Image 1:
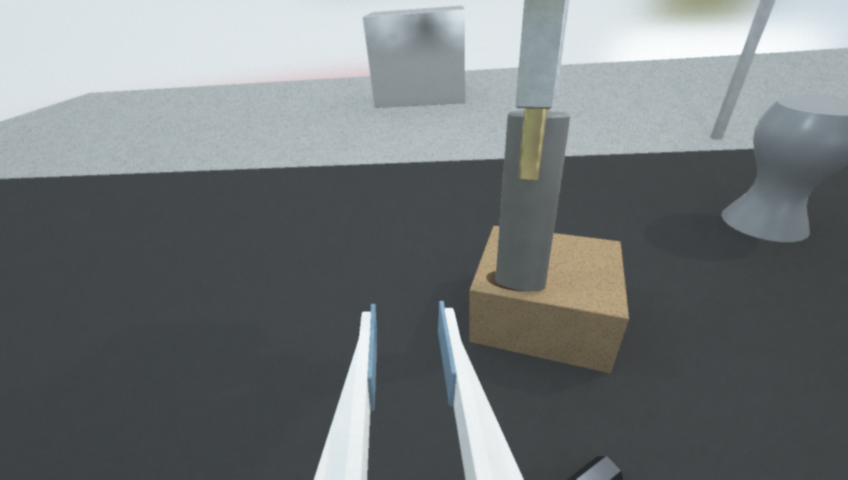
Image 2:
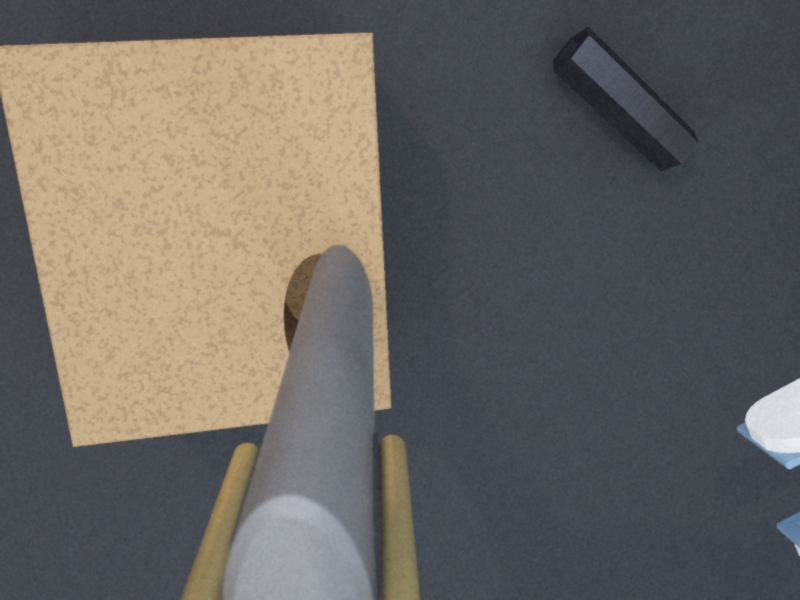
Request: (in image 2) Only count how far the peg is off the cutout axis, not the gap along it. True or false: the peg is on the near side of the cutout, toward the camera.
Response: True
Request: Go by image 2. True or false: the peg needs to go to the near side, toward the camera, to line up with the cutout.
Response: False
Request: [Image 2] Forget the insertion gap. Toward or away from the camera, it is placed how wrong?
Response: Too much toward the camera
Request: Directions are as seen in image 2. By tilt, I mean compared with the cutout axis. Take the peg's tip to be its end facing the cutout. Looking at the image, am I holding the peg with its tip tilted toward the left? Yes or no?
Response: No
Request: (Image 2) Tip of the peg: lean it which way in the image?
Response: Left
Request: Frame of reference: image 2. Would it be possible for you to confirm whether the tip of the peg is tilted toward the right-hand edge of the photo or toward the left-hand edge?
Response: It is tilted toward the right-hand edge.
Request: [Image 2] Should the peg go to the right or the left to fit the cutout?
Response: It should go to the left.
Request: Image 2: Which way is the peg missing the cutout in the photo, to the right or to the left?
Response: It's missing it to the right.
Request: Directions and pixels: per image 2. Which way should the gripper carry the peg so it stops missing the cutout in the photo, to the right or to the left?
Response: It should carry it to the left.
